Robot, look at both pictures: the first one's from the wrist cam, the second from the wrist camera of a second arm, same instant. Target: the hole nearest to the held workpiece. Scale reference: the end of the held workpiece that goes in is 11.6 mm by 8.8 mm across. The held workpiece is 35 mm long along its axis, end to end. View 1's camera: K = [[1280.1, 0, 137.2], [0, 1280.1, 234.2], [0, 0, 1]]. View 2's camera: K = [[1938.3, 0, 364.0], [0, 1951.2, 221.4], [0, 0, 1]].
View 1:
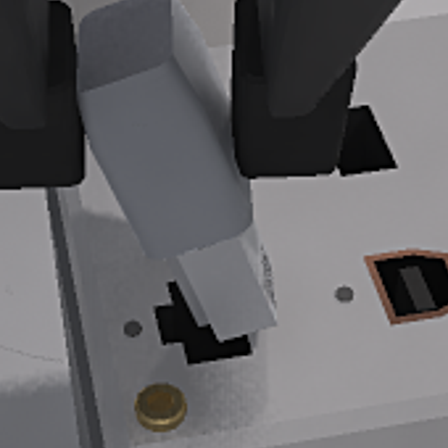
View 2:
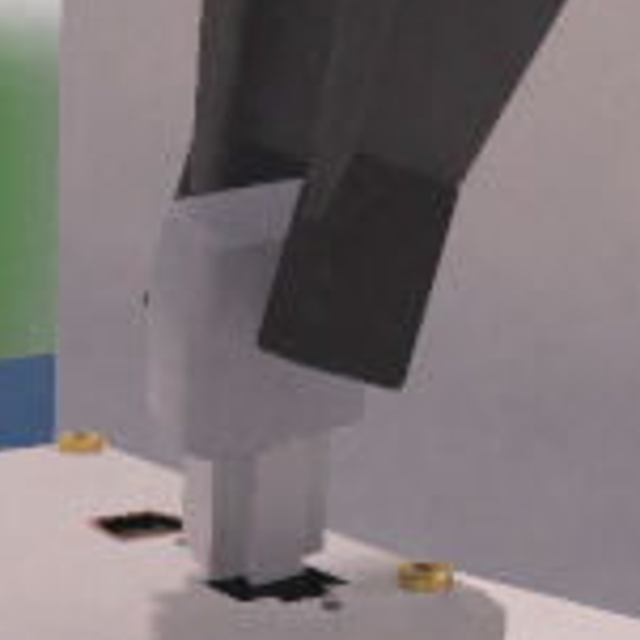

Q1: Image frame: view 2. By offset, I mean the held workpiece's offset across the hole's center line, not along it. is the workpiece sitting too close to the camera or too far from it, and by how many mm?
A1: too far from the camera, 3.6 mm
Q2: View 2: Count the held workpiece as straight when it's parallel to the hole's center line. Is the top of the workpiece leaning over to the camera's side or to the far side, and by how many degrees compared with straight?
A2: To the camera's side, 21 degrees.
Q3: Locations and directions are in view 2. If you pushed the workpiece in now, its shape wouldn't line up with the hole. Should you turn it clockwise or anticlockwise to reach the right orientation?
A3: Turn it anticlockwise.
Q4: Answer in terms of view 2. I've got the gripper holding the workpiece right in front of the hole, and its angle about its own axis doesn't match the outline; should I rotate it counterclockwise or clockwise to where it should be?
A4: Rotate it 9° counterclockwise.
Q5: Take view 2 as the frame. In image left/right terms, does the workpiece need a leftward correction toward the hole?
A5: No
